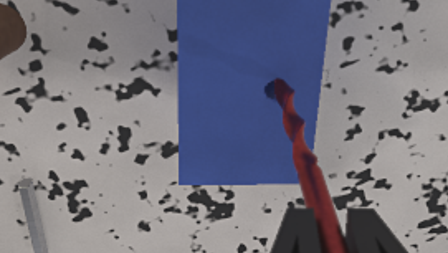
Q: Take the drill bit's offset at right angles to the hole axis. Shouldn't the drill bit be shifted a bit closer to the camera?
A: No

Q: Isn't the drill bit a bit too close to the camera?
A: Yes

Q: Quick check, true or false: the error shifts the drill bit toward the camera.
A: True

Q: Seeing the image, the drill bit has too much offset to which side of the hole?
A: The right

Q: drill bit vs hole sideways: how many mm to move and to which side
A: 2 mm, left

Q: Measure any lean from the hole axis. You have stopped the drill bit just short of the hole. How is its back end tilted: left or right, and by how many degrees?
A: Right, 2.3°

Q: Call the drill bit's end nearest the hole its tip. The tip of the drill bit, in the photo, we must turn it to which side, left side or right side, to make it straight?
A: right

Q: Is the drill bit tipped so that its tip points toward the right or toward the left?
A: Its tip points toward the left.
